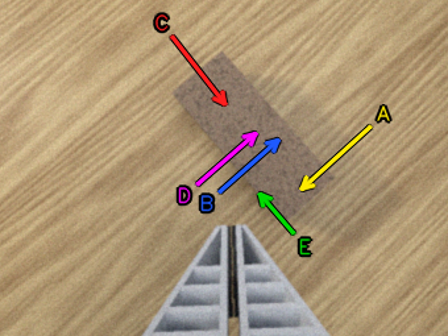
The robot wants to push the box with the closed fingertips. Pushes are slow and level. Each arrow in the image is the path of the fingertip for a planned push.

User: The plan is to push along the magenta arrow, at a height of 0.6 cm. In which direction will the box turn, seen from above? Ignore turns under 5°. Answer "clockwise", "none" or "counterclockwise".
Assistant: none
